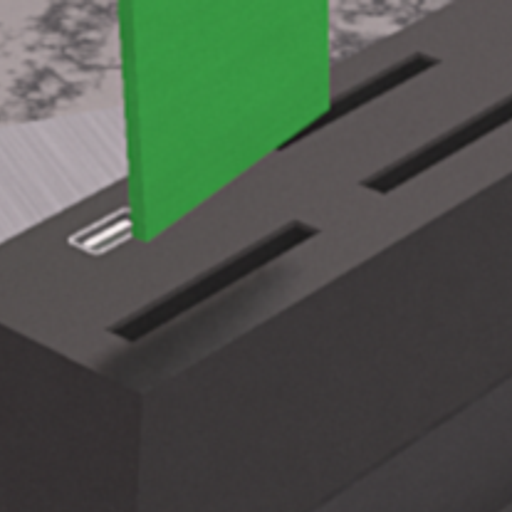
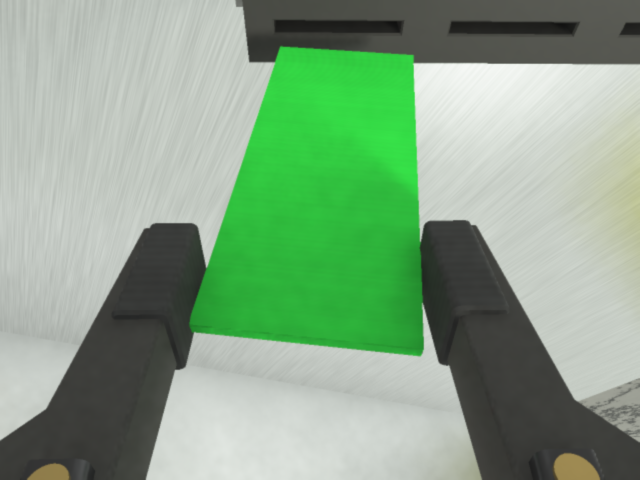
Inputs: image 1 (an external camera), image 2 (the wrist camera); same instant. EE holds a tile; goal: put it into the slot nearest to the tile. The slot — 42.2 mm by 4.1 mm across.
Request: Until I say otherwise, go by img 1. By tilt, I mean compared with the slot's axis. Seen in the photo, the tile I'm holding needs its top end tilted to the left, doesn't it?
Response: No

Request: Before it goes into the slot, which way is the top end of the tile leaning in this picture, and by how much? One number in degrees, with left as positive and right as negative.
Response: 5°

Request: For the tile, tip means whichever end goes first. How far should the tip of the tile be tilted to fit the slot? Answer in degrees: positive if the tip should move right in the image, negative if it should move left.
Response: -5°

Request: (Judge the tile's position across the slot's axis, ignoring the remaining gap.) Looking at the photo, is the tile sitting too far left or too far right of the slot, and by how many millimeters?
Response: Too far right, 1 mm

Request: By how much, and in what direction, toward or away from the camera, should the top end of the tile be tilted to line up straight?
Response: 6° away from the camera

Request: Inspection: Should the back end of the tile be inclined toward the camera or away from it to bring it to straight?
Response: The back end should be inclined 6° away from the camera.

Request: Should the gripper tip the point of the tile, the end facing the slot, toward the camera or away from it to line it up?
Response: Toward the camera

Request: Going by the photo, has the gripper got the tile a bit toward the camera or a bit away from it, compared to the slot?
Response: A bit away from the camera, 1 mm.

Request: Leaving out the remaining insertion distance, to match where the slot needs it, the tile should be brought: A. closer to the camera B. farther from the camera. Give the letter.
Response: A
